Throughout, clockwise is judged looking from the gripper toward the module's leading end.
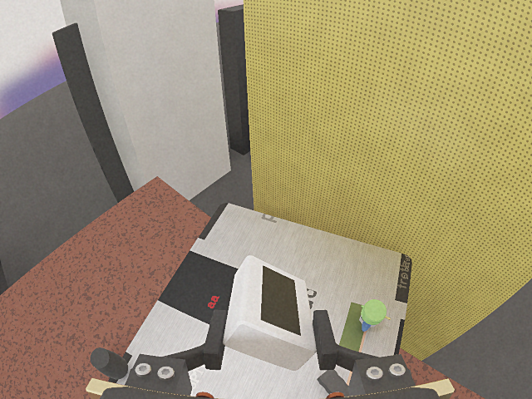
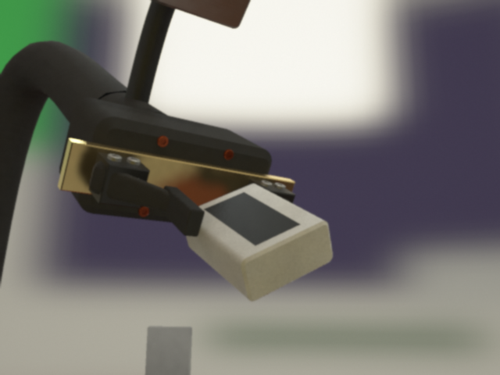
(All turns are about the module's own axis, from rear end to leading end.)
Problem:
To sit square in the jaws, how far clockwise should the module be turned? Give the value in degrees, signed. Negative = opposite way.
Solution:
-30

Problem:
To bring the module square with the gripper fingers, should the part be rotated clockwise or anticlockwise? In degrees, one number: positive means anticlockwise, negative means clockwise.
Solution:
+30
